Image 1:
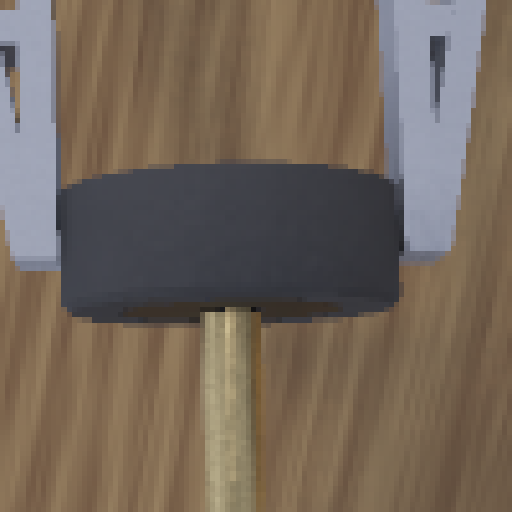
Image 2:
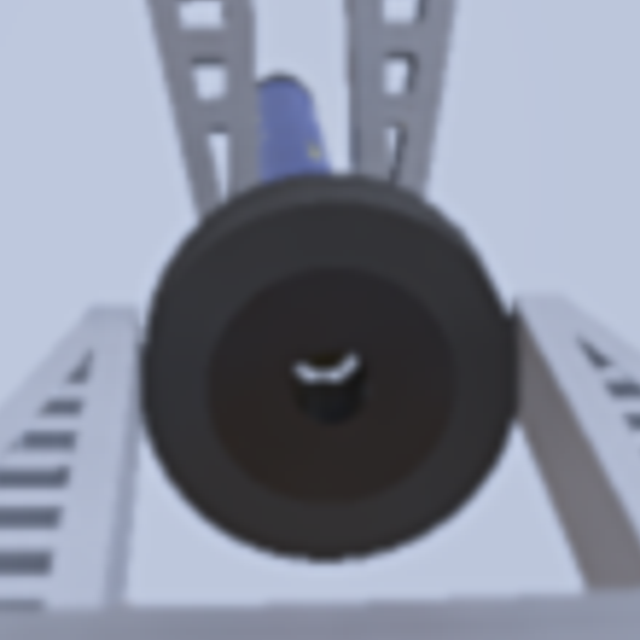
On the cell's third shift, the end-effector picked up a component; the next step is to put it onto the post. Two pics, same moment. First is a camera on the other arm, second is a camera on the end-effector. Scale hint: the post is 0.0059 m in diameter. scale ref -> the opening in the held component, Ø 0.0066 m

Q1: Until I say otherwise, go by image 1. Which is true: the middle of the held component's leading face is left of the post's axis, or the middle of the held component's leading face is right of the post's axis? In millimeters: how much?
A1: Right, 0.1 mm
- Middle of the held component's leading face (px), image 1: (231, 311)
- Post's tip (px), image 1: (230, 313)
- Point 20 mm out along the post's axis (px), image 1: (224, 110)
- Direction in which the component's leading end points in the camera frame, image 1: [0.02, 1.00, -0.01]
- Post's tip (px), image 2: (324, 344)
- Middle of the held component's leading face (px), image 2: (323, 345)
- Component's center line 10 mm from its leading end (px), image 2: (330, 382)
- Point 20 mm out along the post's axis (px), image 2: (338, 421)
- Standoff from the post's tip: 0.2 mm
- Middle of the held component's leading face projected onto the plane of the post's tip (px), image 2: (323, 344)
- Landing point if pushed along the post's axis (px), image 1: (231, 313)
